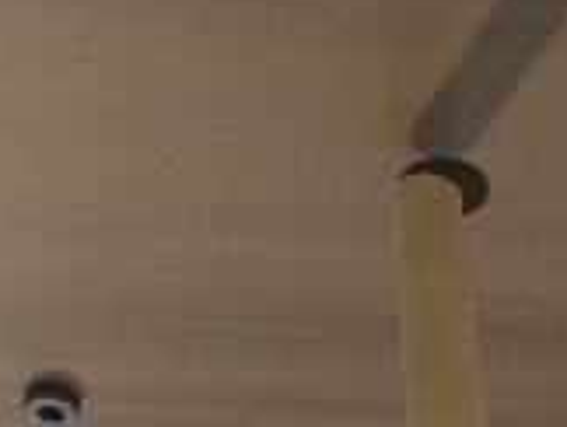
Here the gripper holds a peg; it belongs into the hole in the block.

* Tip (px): (426, 194)
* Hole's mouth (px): (442, 188)
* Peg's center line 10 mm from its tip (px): (438, 330)
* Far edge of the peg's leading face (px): (430, 214)
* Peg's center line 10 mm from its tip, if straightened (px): (447, 323)
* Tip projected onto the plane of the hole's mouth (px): (421, 166)
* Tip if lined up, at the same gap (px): (447, 216)

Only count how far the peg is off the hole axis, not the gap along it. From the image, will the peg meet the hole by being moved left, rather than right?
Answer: No

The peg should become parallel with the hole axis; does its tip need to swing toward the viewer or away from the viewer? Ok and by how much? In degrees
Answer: 4° away

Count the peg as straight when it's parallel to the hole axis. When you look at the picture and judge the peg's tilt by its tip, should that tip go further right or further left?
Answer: The tip should go further left.

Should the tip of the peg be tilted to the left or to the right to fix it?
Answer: The tip should be tilted to the left.

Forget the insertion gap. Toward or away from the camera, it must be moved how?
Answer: Away from the camera
